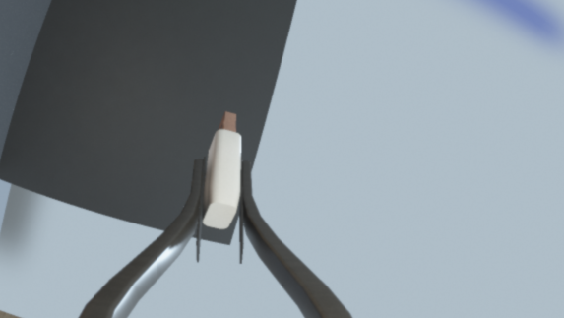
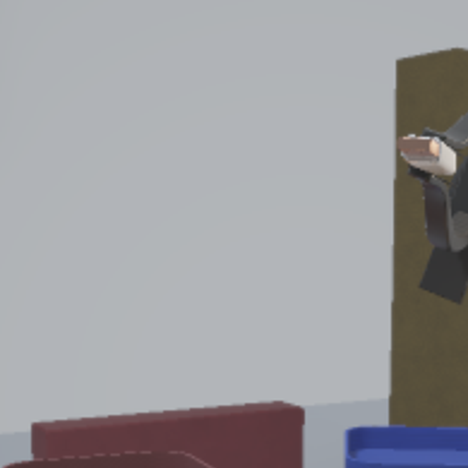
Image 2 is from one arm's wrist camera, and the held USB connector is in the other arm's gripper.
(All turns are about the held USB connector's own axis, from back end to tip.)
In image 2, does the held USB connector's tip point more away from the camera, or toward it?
toward

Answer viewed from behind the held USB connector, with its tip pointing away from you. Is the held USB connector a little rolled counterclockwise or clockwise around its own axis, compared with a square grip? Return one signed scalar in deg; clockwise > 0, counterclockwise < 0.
15
